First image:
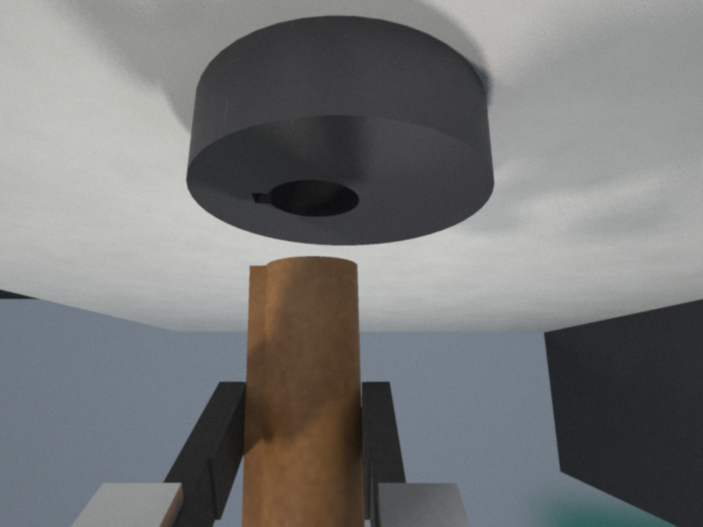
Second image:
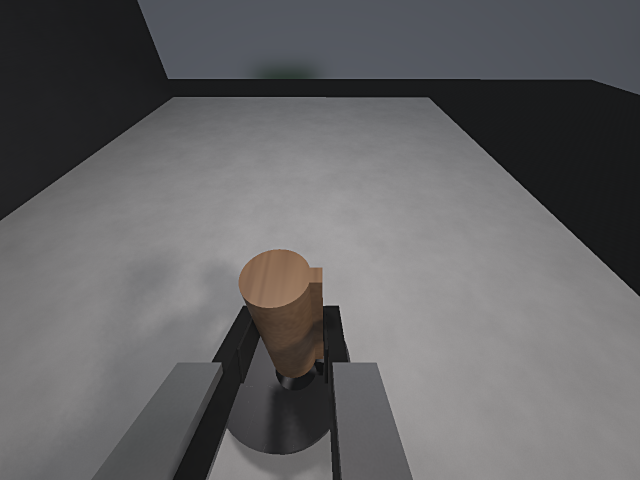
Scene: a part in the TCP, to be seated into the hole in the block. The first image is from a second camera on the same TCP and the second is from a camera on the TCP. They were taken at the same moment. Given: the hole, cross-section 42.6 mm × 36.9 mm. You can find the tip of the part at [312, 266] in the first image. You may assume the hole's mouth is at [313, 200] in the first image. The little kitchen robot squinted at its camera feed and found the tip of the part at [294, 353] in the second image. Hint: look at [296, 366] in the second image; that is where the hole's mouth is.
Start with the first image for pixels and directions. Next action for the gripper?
Twist the part 5° clockwise, as seen from its tail end. Move the part 2.3 mm closer to the camera. Then slide it straight in.
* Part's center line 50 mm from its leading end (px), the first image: [312, 400]
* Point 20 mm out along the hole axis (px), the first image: [312, 247]
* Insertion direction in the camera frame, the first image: [0.00, -0.97, 0.26]
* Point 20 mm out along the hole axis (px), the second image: [294, 359]
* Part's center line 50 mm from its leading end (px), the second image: [287, 324]
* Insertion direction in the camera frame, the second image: [0.00, 0.69, 0.72]
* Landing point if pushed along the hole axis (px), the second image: [296, 363]
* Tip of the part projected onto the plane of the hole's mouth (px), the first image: [313, 202]

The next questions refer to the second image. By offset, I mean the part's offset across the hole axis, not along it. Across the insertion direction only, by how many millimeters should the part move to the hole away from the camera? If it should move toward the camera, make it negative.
-2.2 mm

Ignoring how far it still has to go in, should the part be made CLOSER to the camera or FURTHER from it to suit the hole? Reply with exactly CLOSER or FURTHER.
CLOSER

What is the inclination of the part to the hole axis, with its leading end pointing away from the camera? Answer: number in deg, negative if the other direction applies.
-2

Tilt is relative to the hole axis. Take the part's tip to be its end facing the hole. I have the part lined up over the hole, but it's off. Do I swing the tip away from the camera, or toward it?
Away from the camera.
